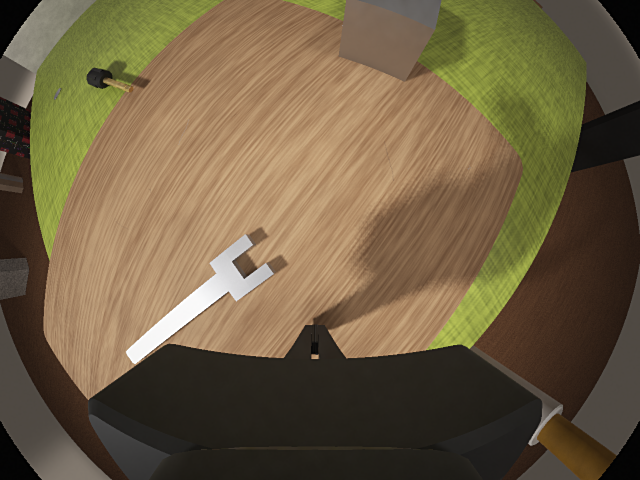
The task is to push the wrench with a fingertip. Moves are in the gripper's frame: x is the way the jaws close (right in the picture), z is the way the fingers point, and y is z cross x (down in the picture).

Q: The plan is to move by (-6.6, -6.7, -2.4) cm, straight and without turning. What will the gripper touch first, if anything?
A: Nothing

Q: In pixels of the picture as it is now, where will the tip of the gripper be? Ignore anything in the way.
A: (206, 234)

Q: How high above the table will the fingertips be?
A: 2.8 cm
